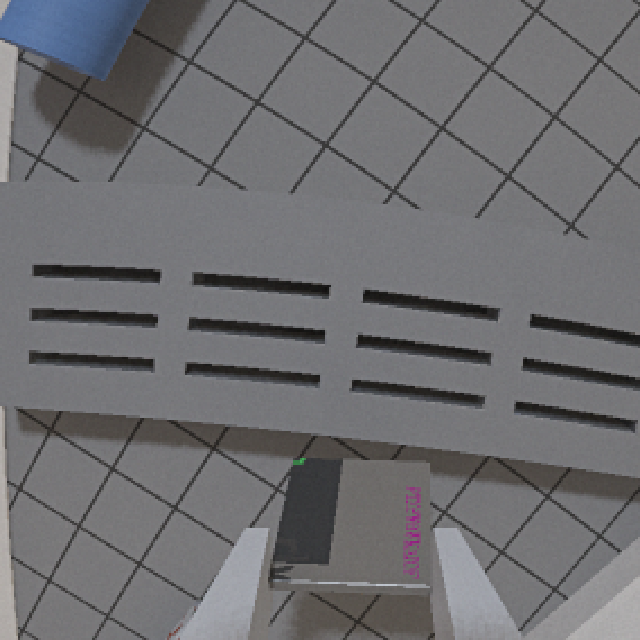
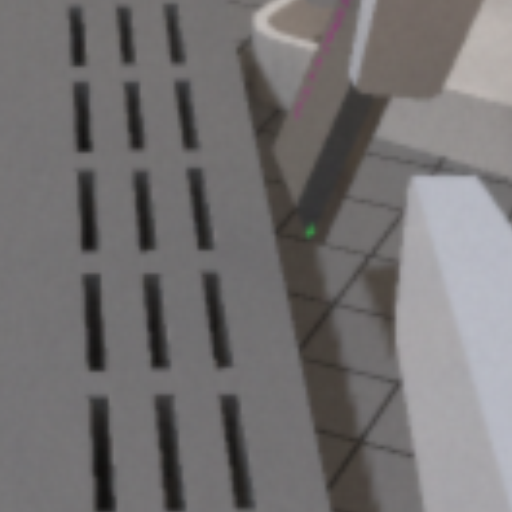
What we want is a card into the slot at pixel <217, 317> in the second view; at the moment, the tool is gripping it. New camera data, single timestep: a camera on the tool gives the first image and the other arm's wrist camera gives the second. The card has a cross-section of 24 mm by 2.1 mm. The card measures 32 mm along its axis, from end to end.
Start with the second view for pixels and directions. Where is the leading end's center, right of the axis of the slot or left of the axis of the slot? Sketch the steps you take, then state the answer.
Leading end at [296, 196], slot at [217, 317]
Gap along the axis ≈ 6.2 mm
Pushed straight in, it lands at [294, 235]
Its miss has a component of 73.6 px right
Scale that way ≈ 7.31 px/mm
Offset = 73.6 / 7.31 = 10.1 mm
=> right
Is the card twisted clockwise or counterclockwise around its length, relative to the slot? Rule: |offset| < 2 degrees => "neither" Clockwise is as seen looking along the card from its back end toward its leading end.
counterclockwise
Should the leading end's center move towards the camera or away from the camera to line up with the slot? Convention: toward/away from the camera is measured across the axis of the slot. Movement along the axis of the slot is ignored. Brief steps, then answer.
Leading end at [296, 196], slot at [217, 317]
Gap along the axis ≈ 6.2 mm
Pushed straight in, it lands at [294, 235]
Its miss has a component of 84.5 px away from the camera
Scale that way ≈ 3.75 px/mm
Offset = 84.5 / 3.75 = 22.5 mm
=> towards
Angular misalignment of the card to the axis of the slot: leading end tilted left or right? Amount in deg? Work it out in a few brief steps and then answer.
Leading end at [296, 196]
10 mm back along its center line: [323, 136]
If it were straight, that would be at [299, 132]
The difference has a component of 23.7 px right
At about 7.31 px/mm, that's 23.7 / 7.31 = 3.2 mm
Its back end leans asin(3.2 / 10) = 19° that way, so its leading end points left
=> left, 19 degrees
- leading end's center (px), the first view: [361, 464]
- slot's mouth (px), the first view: [251, 374]
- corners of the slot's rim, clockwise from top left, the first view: [185, 362], [320, 375], [318, 388], [184, 375]
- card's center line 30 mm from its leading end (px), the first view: [350, 579]
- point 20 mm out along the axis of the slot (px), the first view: [238, 397]
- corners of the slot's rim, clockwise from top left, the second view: [201, 270], [219, 270], [234, 367], [215, 367]
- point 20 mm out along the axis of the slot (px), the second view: [221, 183]
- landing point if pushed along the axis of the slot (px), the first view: [361, 454]
